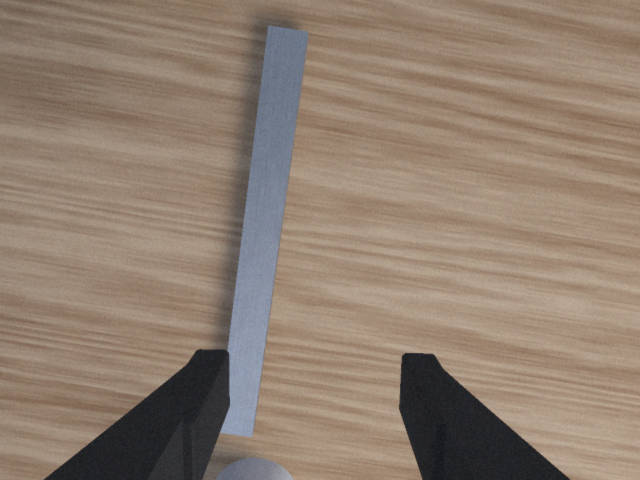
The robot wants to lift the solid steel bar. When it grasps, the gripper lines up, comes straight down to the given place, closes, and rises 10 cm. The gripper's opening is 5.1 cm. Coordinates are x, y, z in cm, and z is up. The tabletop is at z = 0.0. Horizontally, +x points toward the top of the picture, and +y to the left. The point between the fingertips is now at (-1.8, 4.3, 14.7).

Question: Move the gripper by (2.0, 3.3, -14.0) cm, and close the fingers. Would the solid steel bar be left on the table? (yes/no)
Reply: no

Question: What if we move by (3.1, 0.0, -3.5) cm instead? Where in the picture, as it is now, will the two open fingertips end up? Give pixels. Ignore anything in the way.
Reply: (246, 256) and (385, 259)

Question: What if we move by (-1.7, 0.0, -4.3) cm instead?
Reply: (252, 370) and (379, 372)

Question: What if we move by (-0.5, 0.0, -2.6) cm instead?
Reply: (244, 360) and (386, 363)

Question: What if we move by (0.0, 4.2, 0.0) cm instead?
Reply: (90, 379) and (261, 382)

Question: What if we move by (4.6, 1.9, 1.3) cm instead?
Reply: (140, 233) and (340, 237)

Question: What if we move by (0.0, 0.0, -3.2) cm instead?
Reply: (247, 339) and (385, 342)

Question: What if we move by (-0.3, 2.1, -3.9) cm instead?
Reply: (195, 341) and (327, 344)
